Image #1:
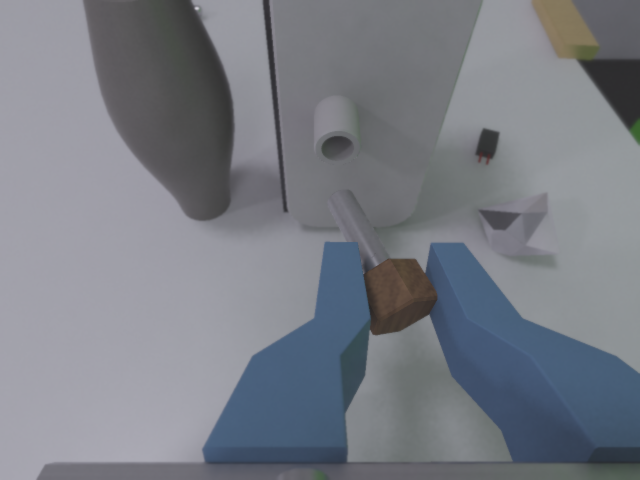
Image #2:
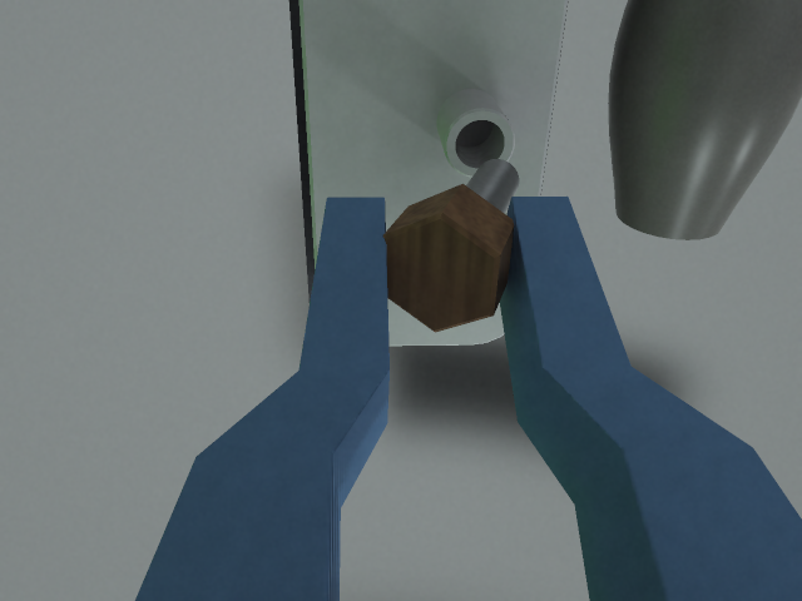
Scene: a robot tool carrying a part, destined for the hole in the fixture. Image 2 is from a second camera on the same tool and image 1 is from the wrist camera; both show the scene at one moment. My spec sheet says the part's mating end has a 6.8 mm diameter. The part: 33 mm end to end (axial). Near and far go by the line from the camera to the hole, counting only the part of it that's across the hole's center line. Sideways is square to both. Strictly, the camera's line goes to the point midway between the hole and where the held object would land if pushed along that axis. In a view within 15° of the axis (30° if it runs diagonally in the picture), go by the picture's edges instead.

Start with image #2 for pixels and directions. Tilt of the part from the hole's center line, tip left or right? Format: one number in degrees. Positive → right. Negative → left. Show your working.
Tip at (497, 179)
30 mm back along its center line: (444, 265)
If it were straight, that would be at (544, 275)
The difference has a component of 85.3 px left
At about 8.93 px/mm, that's 85.3 / 8.93 = 9.6 mm
Its rear end leans asin(9.6 / 30) = 19° that way, so its tip points right
Answer: 19
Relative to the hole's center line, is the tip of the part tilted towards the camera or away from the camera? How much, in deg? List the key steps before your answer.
Tip at (497, 179)
30 mm back along its center line: (444, 265)
If it were straight, that would be at (544, 275)
The difference has a component of 42.8 px towards the camera
At about 7.6 px/mm, that's 42.8 / 7.6 = 5.6 mm
Its rear end leans asin(5.6 / 30) = 11° that way, so its tip points away from the camera
Answer: Away, 11 degrees
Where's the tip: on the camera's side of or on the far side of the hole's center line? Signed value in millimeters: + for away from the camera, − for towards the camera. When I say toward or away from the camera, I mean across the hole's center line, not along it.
0.0
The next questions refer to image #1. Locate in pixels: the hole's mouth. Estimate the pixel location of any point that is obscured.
(337, 148)
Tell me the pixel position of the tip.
(339, 198)
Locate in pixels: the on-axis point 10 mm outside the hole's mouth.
(338, 176)
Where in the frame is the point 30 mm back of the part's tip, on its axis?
(399, 304)
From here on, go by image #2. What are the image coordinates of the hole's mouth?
(480, 144)
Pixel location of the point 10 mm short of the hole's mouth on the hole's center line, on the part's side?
(489, 163)
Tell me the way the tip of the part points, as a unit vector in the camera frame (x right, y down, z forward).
[0.34, -0.48, 0.81]
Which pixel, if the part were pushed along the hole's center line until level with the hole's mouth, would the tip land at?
(480, 144)
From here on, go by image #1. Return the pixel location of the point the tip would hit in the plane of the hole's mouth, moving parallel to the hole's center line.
(337, 148)
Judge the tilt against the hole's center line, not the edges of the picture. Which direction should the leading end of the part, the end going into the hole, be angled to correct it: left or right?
right
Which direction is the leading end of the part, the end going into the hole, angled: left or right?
left
